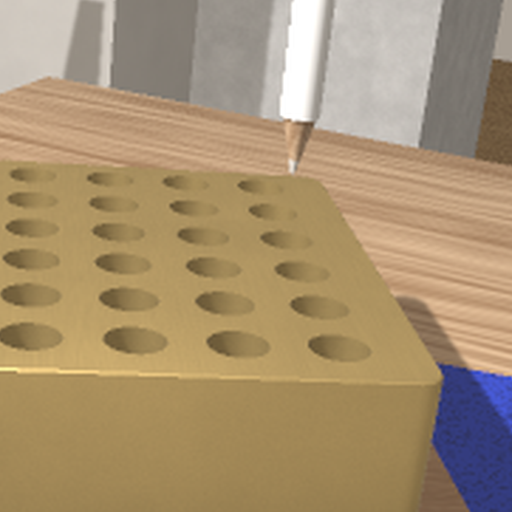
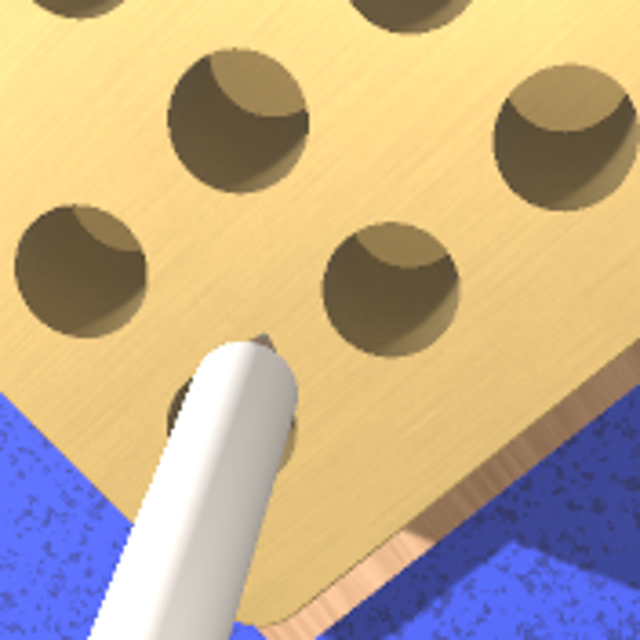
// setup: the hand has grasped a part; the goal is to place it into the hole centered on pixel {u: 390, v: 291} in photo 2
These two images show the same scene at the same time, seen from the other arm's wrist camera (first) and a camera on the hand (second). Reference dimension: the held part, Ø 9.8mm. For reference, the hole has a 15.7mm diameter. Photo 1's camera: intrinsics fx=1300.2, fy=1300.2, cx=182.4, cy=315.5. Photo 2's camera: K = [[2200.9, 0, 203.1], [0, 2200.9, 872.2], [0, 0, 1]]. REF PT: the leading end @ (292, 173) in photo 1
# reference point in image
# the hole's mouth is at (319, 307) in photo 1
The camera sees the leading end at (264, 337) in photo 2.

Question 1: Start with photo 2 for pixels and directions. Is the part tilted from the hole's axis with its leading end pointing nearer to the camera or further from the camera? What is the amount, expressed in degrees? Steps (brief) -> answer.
Leading end at (264, 337)
50 mm back along its center line: (189, 556)
If it were straight, that would be at (189, 556)
The difference has a component of 0.0 px nearer to the camera
At about 11.34 px/mm, that's 0.0 / 11.34 = 0.0 mm
Its tail end leans asin(0.0 / 50) = 0° that way
=> 0°
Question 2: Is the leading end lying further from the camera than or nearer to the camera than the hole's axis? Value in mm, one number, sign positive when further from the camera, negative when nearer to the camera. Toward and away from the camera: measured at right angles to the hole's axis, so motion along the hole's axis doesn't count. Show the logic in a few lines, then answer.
Photo 2: leading end at (264, 337), hole at (390, 291)
Photo 1: leading end at (292, 173), hole at (319, 307)
Let g be the gap along the axis, d the offset away from photo 2's camera, and s the offset to the right in photo 2
s ≈ -11.5 mm
In photo 2 it looks 6.8 mm out along the axis: 0.33 g + 0.94 d + 0.06 s = 6.8
In photo 1 it looks 32.3 mm out along the axis: 0.93 g - 0.26 d + 0.28 s = 32.3
Solving: g = 36.8 mm, d = -5.0 mm
=> -5.0
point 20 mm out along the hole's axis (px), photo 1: (329, 236)
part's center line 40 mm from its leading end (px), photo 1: (313, 12)
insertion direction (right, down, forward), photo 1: [-0.09, 0.91, 0.40]
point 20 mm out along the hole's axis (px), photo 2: (377, 353)
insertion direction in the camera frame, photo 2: [0.14, -0.55, 0.82]
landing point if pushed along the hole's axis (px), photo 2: (303, 223)
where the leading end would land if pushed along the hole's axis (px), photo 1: (275, 308)
